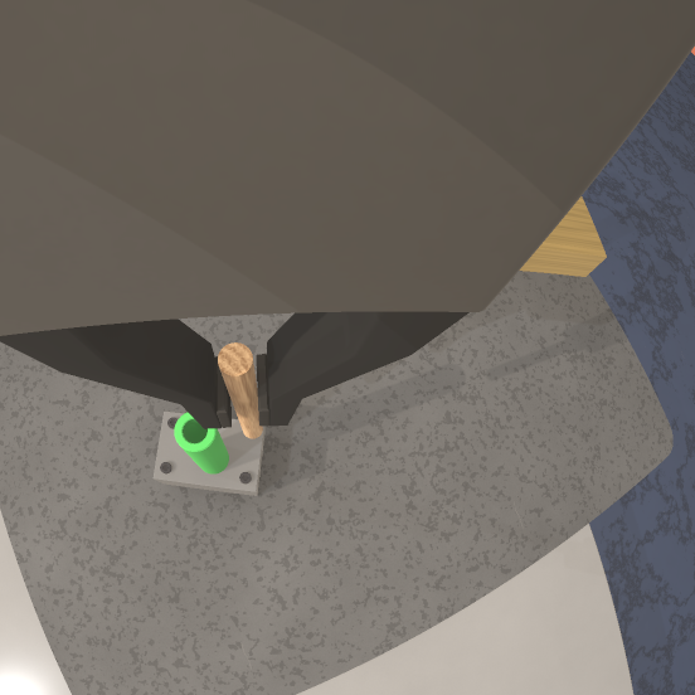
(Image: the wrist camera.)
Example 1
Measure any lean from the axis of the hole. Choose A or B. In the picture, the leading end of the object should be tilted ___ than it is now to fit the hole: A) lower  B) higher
A

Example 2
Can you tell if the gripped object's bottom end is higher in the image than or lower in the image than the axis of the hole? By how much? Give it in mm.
higher, 0.3 mm

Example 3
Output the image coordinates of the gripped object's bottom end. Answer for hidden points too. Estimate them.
(252, 428)

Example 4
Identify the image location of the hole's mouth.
(194, 430)

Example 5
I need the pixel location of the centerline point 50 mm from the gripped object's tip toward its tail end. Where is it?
(242, 386)

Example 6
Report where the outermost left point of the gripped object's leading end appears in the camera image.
(242, 428)

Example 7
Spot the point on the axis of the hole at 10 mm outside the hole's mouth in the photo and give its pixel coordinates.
(190, 423)

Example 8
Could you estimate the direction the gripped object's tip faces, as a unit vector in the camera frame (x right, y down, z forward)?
[0.02, 0.21, 0.98]

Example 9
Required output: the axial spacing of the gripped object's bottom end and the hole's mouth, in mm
1.6 mm

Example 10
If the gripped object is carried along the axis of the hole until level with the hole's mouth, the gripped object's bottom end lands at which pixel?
(252, 429)
